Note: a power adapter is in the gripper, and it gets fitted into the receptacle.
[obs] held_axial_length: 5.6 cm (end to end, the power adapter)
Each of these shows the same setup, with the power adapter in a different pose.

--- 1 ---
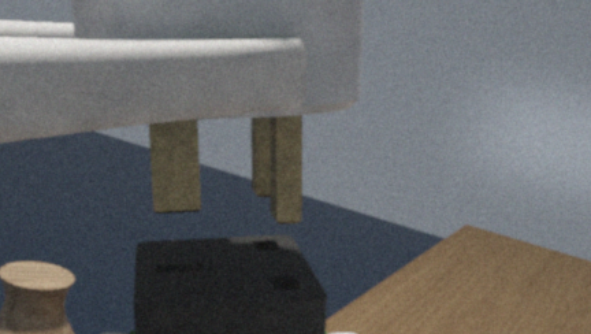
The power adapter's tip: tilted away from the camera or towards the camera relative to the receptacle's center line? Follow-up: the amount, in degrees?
2° towards
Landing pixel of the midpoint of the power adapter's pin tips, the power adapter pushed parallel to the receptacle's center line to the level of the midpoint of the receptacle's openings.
[221, 265]
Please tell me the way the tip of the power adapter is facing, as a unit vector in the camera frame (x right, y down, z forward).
[0.03, 0.93, 0.36]
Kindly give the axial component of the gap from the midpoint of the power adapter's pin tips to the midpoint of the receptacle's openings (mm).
10.3

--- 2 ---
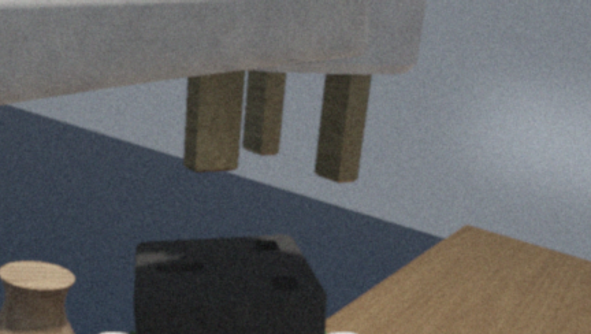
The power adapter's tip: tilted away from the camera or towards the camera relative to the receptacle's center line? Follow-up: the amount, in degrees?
0°
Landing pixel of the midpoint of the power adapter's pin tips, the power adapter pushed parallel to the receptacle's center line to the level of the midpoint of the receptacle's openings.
[250, 269]
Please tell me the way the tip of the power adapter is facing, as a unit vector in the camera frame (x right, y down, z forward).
[-0.07, 0.92, 0.39]
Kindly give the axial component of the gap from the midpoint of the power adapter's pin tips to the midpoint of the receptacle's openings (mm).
17.8
